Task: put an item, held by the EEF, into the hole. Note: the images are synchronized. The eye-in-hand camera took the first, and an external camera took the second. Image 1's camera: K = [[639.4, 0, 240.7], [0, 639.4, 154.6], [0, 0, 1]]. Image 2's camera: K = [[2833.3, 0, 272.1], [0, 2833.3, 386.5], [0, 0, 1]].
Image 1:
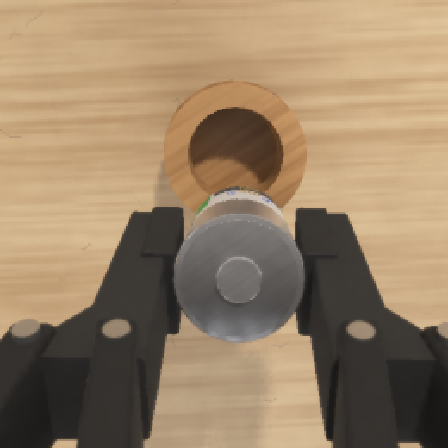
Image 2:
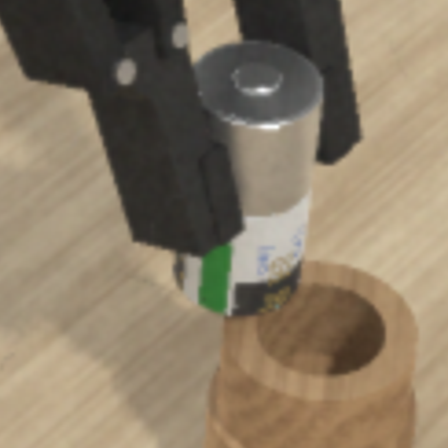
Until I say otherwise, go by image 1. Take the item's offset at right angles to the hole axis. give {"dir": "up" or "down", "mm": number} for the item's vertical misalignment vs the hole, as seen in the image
{"dir": "down", "mm": 21.4}
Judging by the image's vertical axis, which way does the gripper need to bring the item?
Up
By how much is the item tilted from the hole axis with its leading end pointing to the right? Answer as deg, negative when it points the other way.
2
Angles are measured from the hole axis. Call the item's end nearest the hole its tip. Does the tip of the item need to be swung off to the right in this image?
No.
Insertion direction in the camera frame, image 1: [-0.03, -0.06, 1.00]
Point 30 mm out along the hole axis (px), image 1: (238, 162)
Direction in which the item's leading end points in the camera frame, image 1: [0.00, -0.06, 1.00]
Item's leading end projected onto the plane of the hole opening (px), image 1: (239, 231)
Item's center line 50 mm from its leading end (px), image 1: (239, 278)
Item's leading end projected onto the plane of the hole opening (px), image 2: (236, 281)
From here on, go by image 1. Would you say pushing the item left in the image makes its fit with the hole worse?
No
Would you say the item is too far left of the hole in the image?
No
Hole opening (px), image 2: (320, 329)
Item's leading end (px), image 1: (239, 233)
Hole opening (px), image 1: (235, 154)
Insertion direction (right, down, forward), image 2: [-0.07, 0.69, 0.72]
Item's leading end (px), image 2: (236, 273)
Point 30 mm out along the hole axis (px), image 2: (333, 220)
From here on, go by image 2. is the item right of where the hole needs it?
no
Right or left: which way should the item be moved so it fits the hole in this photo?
right
